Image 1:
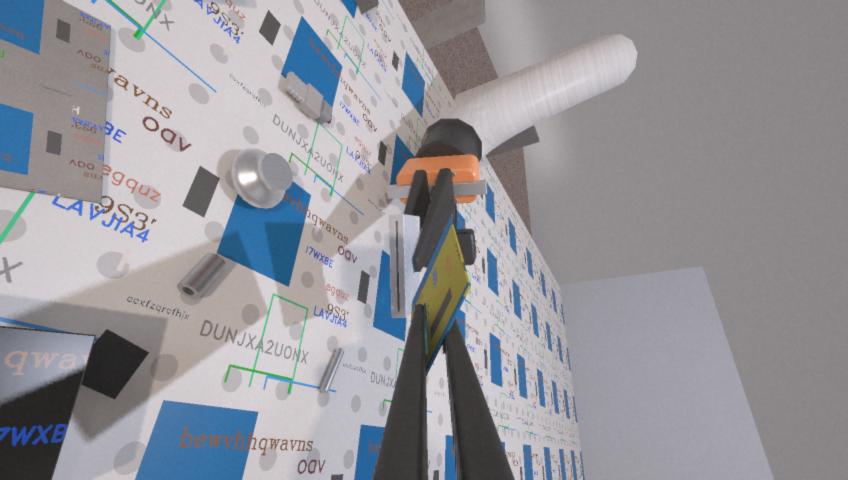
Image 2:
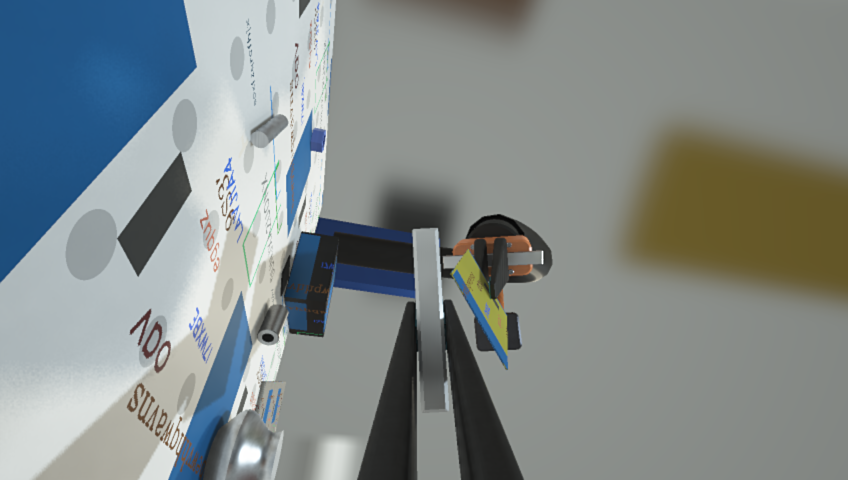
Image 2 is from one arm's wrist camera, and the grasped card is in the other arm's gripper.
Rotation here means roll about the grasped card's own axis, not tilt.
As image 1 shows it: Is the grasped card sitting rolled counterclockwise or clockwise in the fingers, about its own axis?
Clockwise
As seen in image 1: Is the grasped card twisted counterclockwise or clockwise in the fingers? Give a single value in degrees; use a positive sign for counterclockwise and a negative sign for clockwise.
-26
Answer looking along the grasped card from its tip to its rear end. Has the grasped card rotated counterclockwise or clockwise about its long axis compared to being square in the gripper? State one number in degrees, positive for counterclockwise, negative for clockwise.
26
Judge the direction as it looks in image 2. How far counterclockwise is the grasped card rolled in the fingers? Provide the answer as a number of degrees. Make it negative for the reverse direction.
26
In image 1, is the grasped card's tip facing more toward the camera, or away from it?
Away
